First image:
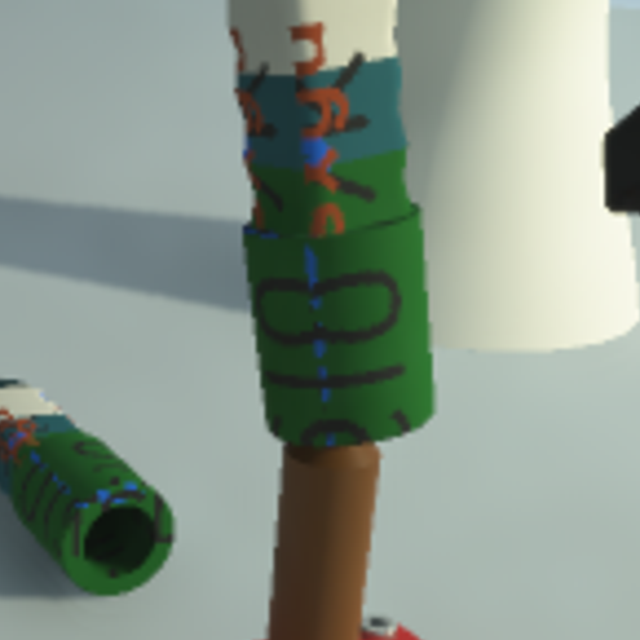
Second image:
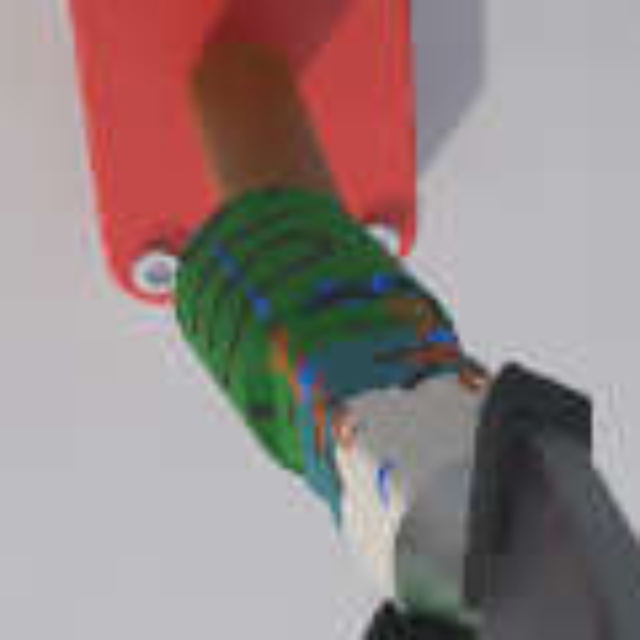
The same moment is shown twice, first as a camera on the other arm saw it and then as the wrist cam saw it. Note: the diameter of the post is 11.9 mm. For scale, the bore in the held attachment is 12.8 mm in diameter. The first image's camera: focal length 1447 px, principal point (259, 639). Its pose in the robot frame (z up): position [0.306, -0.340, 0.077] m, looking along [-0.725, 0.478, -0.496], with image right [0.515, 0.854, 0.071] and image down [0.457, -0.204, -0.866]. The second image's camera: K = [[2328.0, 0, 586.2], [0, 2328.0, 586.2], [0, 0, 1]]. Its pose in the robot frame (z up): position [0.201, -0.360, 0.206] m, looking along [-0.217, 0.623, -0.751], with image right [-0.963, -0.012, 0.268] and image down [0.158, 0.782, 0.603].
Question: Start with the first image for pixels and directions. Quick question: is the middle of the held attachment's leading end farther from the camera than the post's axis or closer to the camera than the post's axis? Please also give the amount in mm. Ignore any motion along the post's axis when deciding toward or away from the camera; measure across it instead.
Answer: closer, 3 mm
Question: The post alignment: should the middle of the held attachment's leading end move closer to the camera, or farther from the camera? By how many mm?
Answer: farther, 3 mm
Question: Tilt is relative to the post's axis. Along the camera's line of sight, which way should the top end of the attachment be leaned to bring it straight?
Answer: Toward the camera
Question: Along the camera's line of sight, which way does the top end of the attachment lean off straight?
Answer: Away from the camera
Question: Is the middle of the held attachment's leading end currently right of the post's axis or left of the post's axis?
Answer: right
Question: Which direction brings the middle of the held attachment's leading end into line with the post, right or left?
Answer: left
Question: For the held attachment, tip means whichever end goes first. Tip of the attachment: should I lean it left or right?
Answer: Left.
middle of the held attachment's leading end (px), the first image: (350, 418)
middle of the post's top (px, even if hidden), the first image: (333, 434)
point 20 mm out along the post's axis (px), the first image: (350, 268)
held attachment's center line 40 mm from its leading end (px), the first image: (314, 54)
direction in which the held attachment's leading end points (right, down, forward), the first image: [0.12, 0.89, 0.44]
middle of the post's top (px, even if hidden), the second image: (302, 264)
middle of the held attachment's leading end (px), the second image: (274, 284)
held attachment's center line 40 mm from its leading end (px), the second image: (424, 462)
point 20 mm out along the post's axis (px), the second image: (342, 376)
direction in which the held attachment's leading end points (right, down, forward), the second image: [-0.41, -0.46, 0.79]
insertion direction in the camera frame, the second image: [-0.27, -0.60, 0.75]
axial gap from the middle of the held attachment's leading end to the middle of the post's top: 3 mm
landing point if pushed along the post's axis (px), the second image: (269, 267)
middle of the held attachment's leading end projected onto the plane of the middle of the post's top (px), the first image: (348, 444)
